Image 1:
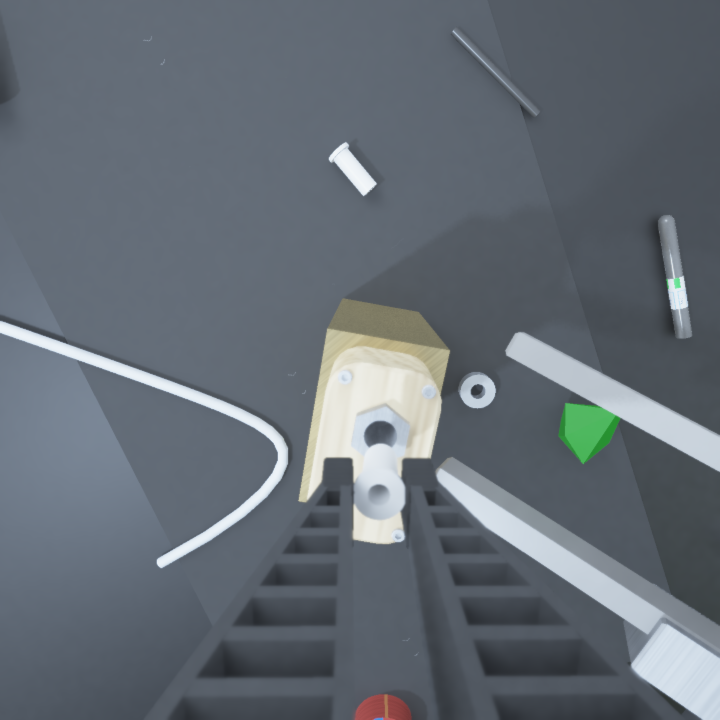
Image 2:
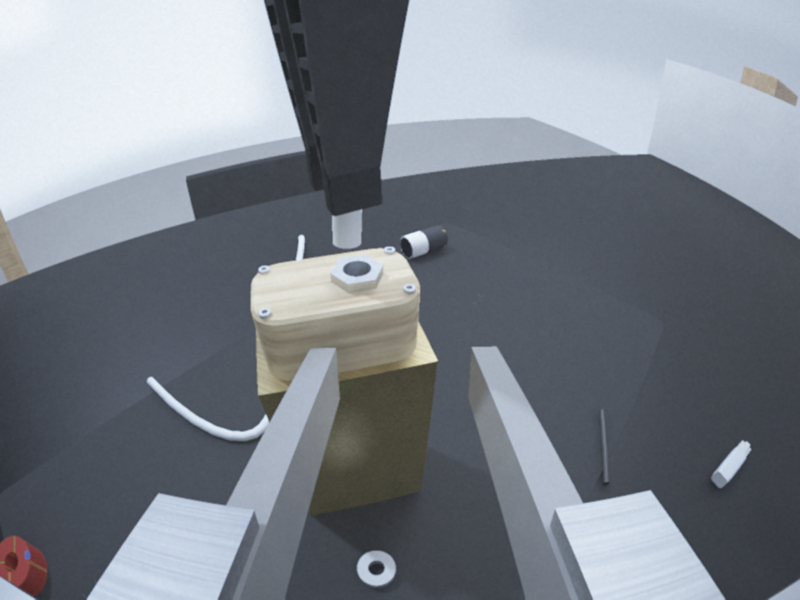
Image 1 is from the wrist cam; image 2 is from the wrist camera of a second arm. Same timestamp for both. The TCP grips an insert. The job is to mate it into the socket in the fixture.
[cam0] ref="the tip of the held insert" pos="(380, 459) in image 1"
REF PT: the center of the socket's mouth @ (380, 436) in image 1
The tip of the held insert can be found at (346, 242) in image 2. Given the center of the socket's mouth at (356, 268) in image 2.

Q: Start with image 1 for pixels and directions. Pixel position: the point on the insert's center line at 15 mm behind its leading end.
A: (379, 477)
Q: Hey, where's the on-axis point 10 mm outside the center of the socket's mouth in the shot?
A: (381, 447)
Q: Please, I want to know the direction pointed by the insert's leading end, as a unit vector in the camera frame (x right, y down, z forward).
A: [0.06, -0.12, 0.99]
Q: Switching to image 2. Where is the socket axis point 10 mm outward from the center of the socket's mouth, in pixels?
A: (355, 245)
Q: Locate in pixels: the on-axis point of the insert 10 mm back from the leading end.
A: (347, 216)
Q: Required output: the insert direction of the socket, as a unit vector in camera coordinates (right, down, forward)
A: [-0.01, 0.79, 0.62]
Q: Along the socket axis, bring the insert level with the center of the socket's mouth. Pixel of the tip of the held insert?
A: (348, 270)
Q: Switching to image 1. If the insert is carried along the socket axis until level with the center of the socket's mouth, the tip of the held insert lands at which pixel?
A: (379, 445)
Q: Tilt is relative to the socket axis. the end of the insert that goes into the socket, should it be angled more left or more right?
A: left
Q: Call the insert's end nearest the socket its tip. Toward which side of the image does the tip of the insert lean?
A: Right
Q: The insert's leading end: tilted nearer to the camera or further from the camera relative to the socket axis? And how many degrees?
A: 5° further
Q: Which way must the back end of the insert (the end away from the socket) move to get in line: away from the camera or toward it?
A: Away from the camera
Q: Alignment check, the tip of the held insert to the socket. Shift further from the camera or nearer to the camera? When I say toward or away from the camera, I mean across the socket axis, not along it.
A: Nearer
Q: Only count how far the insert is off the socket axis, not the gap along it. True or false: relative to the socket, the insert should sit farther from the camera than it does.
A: False
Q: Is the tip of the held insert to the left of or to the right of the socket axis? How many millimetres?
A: 0.4 mm left
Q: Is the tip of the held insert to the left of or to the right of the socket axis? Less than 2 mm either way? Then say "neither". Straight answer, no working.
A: neither
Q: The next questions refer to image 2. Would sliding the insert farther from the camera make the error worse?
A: No
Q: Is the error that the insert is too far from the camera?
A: No
